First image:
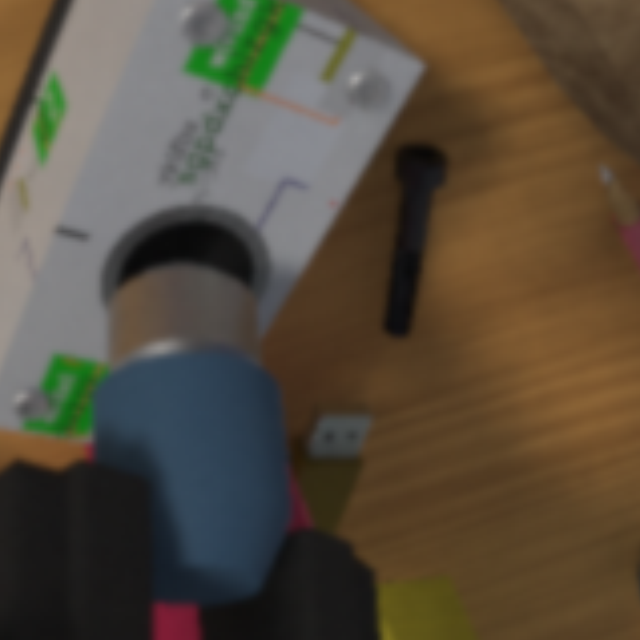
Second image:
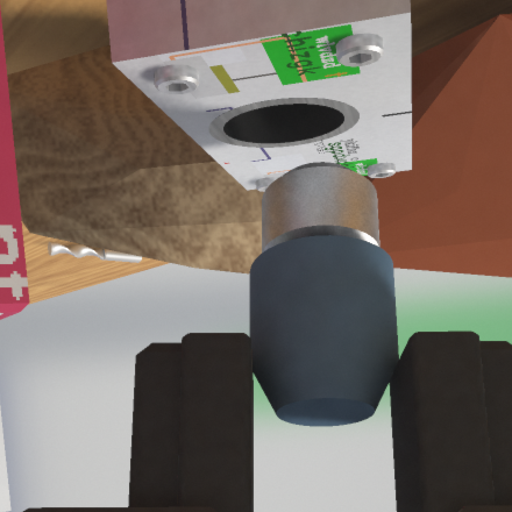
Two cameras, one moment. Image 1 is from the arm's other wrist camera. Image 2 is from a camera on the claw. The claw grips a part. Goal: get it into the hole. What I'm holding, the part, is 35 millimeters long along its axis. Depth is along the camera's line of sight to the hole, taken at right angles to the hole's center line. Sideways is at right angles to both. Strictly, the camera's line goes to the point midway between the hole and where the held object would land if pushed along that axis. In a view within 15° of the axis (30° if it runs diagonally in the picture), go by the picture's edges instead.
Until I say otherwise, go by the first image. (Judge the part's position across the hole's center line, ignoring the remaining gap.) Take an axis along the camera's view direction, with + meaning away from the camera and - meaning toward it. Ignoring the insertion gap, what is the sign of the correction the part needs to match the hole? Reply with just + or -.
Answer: +
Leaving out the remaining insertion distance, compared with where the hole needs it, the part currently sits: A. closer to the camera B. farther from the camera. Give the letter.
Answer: A
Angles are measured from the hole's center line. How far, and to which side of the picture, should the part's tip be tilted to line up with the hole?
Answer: 15° to the left
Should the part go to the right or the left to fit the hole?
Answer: It should go to the right.
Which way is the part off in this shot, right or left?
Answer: It's off to the left.
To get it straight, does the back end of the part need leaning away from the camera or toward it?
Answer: Toward the camera
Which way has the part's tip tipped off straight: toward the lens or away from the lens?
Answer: Toward the lens, by 16°.
